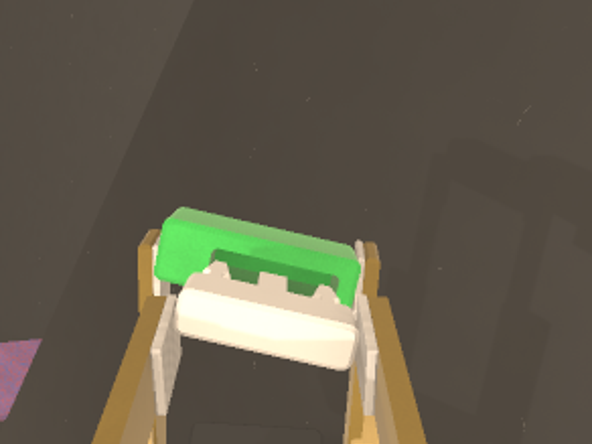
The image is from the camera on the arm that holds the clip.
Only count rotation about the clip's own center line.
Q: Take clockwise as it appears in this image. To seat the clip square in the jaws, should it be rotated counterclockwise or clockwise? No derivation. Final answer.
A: Counterclockwise

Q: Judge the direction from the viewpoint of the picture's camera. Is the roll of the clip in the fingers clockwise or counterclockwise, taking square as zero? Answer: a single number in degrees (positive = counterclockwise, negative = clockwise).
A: -13

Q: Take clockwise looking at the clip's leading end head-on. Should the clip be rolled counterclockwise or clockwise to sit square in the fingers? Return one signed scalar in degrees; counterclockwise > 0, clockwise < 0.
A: -13
